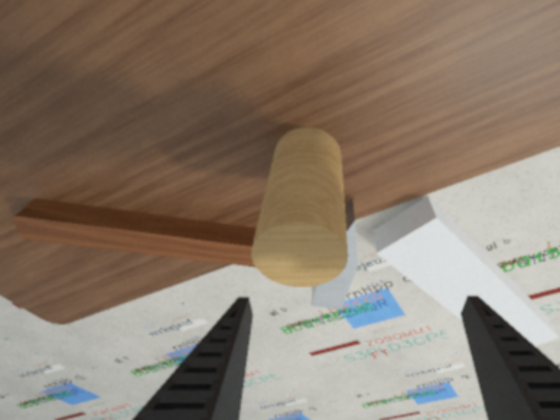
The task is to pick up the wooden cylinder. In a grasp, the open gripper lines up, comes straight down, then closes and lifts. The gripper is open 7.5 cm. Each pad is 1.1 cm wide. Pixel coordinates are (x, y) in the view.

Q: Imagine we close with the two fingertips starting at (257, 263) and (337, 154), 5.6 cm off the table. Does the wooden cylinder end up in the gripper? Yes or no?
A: Yes
